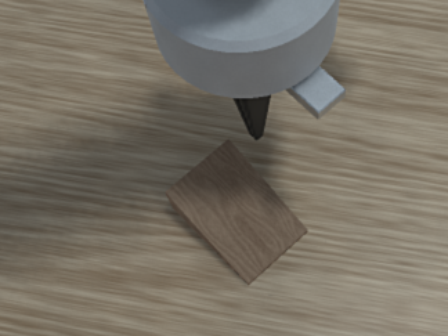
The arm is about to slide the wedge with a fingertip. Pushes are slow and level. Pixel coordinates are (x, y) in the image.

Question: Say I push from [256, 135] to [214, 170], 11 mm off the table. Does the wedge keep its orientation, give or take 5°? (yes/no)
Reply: no
